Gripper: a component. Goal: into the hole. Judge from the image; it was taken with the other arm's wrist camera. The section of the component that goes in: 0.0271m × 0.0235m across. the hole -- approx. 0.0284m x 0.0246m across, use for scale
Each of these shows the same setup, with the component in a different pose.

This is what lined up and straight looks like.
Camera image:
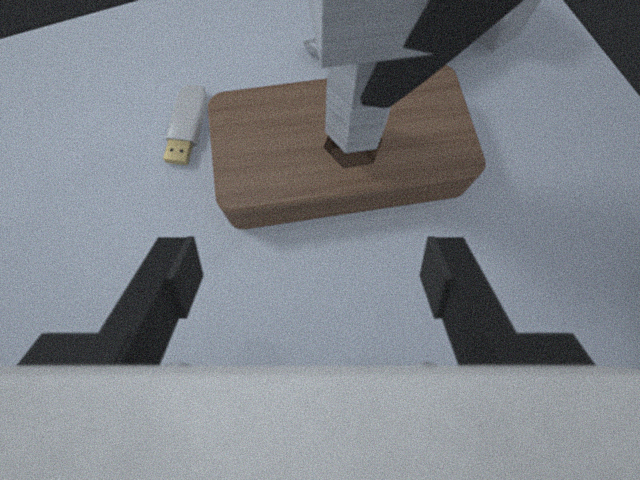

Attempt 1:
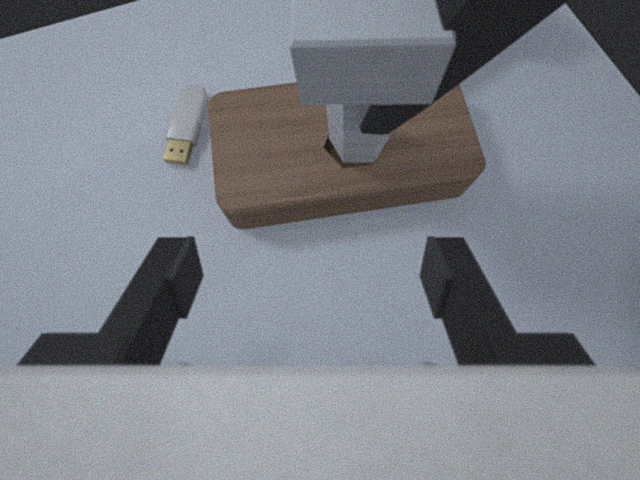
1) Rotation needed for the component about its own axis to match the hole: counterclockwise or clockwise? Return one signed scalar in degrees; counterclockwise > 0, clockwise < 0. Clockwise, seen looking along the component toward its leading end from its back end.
11

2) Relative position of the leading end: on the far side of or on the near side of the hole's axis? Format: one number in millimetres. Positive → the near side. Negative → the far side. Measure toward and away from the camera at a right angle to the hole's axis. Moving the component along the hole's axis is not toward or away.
-0.7

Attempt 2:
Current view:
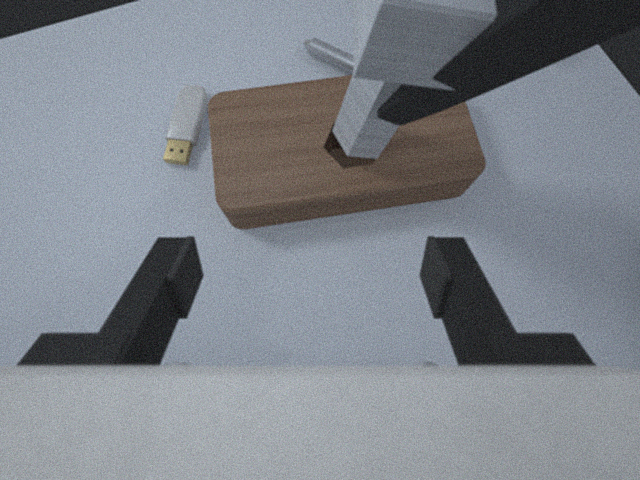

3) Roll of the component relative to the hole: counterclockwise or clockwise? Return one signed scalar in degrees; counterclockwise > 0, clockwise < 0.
-10

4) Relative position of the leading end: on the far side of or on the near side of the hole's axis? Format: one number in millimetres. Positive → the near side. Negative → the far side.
-1.2

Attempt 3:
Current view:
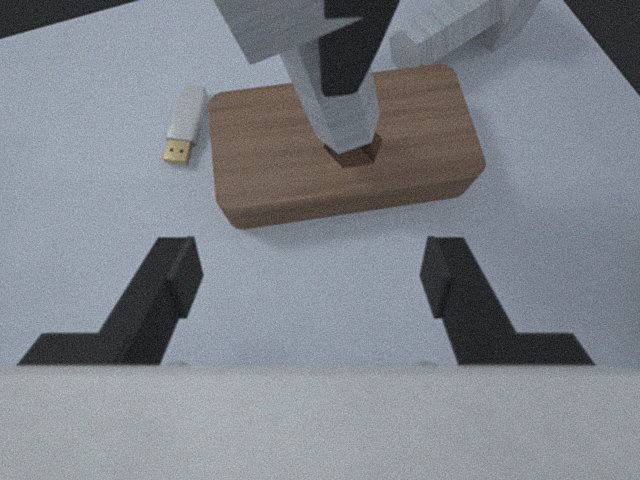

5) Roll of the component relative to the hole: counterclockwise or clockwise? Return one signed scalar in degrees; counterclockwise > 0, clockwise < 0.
4

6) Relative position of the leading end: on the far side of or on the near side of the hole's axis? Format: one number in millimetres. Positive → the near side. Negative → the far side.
5.4

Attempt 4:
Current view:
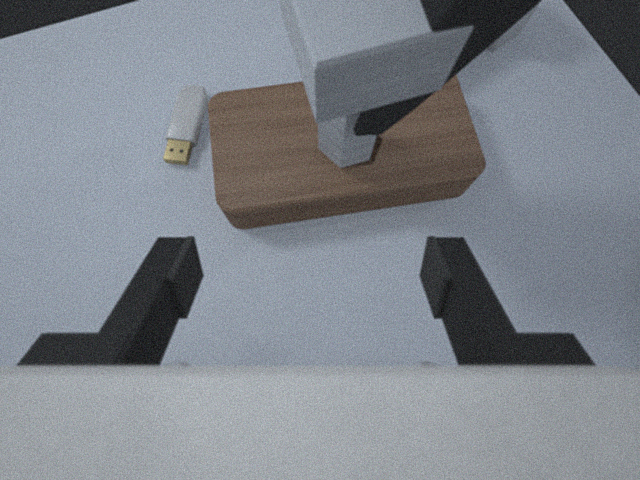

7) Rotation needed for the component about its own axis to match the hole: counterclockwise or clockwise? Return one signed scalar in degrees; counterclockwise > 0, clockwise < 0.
-7

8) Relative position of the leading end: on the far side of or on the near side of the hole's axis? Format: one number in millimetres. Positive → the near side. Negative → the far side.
1.9

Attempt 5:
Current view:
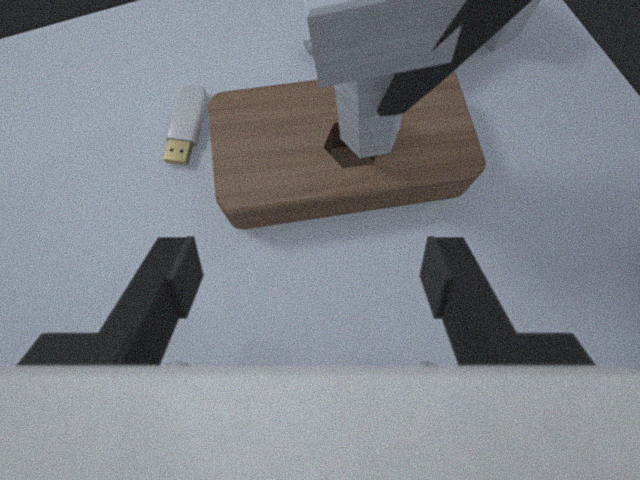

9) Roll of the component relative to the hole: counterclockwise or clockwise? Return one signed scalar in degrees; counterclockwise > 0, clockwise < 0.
-2

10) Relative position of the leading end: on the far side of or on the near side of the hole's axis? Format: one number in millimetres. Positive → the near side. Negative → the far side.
-3.1

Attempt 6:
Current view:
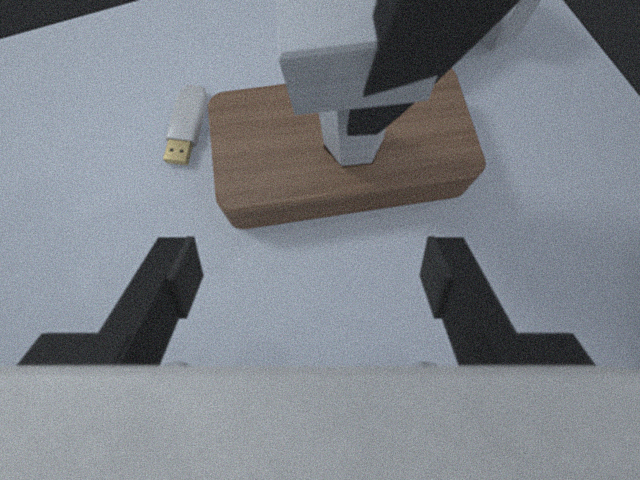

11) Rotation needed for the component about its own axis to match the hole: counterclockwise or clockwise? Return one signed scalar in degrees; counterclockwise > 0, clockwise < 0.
6

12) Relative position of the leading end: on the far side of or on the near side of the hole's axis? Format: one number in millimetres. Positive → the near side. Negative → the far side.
2.1

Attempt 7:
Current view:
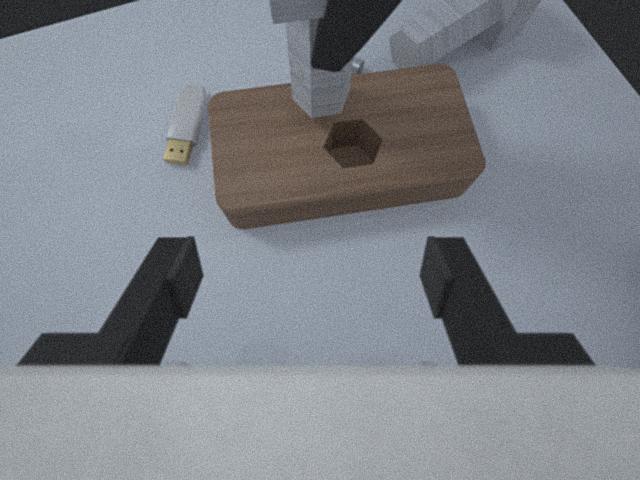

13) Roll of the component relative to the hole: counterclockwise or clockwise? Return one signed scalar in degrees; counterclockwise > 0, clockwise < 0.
1

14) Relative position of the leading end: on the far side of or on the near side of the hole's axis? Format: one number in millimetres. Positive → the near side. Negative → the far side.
-20.1
